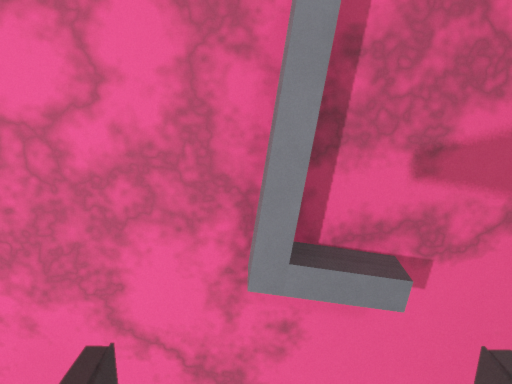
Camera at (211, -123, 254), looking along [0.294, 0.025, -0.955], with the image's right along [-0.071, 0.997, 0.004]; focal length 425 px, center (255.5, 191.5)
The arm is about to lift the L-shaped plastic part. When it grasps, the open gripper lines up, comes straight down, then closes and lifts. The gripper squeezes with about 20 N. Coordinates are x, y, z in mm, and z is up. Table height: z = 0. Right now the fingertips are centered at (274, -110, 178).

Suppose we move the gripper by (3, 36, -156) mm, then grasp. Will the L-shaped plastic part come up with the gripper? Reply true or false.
false
